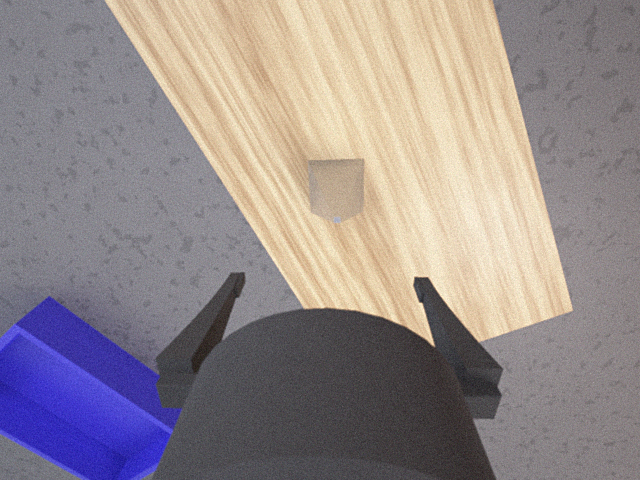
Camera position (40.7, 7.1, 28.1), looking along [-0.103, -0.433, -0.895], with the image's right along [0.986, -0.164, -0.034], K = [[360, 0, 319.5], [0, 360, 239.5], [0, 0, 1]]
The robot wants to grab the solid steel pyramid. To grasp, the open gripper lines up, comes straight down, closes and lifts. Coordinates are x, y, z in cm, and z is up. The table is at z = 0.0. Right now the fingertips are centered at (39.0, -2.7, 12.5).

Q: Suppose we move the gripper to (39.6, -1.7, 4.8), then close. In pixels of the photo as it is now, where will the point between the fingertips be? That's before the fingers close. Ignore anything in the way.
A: (336, 206)

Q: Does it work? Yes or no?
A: Yes

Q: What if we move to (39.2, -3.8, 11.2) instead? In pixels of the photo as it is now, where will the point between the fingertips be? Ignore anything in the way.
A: (336, 282)

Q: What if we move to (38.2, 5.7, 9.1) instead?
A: (288, 102)
